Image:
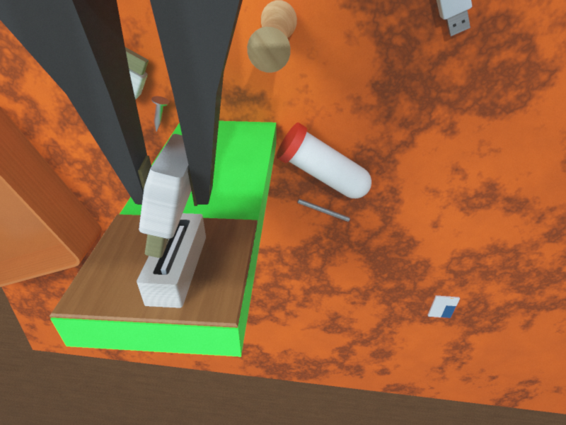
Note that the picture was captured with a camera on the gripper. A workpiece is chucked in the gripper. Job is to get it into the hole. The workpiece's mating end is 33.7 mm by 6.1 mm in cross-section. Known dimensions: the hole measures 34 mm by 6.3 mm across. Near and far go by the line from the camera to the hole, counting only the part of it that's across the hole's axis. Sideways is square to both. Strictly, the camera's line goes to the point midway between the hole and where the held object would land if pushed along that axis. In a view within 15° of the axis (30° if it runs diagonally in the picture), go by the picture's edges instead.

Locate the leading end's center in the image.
[164, 230]
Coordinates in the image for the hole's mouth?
[172, 244]
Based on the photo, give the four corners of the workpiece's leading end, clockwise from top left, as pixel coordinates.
[167, 206], [181, 209], [161, 259], [143, 255]
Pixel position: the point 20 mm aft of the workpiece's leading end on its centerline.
[171, 186]
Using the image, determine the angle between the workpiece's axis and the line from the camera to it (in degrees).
53
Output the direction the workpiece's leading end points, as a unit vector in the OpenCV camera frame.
[-0.29, 0.82, 0.50]
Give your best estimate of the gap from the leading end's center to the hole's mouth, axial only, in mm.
11.5
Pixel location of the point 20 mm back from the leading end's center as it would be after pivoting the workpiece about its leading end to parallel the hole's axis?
[154, 187]
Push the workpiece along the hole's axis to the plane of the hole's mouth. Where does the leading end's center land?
[169, 251]
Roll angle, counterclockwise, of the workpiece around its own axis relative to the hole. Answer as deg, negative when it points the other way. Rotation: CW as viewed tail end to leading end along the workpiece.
4
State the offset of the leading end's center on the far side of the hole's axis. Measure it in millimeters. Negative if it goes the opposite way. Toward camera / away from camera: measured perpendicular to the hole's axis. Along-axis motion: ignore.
-3.8
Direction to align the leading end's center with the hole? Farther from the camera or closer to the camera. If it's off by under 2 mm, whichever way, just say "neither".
farther
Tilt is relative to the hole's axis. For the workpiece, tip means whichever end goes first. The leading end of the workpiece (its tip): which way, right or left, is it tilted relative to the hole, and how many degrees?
Left, 18°
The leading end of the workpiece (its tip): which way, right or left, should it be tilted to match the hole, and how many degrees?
Right, 18°
